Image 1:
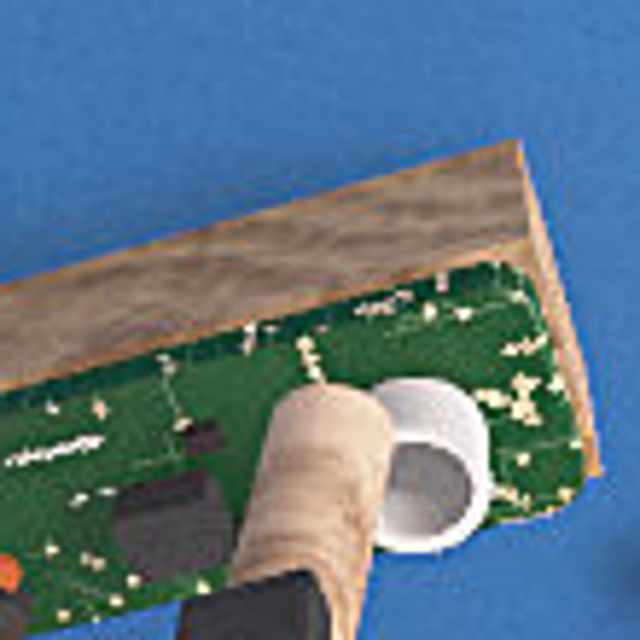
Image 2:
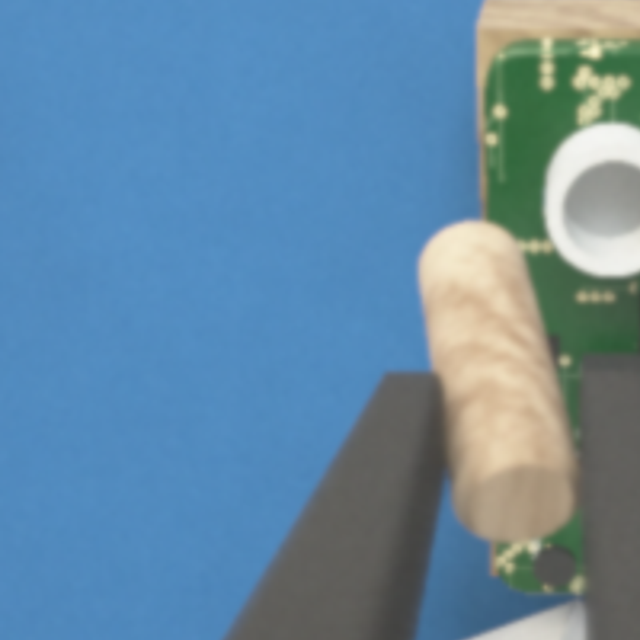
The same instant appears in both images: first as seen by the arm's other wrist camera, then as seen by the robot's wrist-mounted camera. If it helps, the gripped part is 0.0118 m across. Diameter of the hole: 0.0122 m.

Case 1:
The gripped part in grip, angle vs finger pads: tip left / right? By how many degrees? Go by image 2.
9° left
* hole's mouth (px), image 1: (414, 491)
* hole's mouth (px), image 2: (613, 211)
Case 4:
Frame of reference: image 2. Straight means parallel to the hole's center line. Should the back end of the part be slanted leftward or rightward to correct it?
It should be slanted leftward.
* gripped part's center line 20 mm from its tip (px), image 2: (492, 366)
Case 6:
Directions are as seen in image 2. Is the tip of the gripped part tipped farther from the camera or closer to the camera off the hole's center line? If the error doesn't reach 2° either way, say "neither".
closer
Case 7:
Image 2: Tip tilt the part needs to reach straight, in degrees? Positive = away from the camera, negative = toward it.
+11°
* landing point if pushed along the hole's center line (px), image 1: (338, 369)
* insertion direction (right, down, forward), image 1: [0.05, -0.53, 0.85]
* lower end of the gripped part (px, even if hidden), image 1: (336, 419)
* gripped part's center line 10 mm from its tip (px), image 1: (317, 494)
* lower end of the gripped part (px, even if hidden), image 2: (470, 263)
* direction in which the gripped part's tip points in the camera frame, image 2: [-0.16, -0.63, 0.76]
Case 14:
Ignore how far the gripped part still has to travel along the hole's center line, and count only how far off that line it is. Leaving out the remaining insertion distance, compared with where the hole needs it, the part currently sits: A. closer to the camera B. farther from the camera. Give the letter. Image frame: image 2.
B
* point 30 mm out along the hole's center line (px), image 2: (627, 306)
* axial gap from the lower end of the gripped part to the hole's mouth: 9.4 mm
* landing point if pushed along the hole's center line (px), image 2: (475, 236)
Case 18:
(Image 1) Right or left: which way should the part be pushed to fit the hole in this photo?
It should be pushed to the right.
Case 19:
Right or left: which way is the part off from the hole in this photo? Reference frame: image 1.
It's off to the left.
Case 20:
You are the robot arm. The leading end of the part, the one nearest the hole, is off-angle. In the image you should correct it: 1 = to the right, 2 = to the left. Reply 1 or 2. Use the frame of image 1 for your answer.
2
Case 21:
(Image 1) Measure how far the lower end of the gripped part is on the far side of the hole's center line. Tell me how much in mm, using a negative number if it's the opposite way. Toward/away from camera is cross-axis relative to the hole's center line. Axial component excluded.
-14.5
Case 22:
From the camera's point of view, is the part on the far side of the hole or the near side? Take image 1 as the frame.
The near side
